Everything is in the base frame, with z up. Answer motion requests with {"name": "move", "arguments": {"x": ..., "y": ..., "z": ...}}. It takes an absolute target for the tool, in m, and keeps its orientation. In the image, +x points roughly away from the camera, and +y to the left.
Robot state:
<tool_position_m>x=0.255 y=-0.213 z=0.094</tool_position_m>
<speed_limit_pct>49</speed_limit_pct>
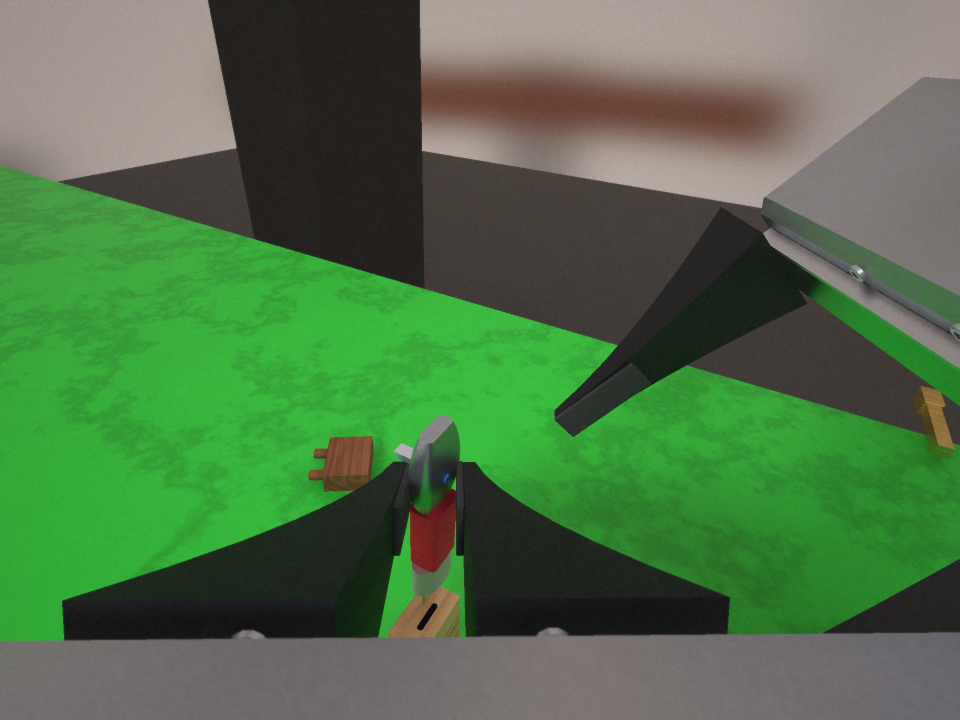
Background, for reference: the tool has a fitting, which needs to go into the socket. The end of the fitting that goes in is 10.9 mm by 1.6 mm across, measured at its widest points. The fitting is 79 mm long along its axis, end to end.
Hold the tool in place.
{"name": "move", "arguments": {"x": 0.255, "y": -0.213, "z": 0.094}}
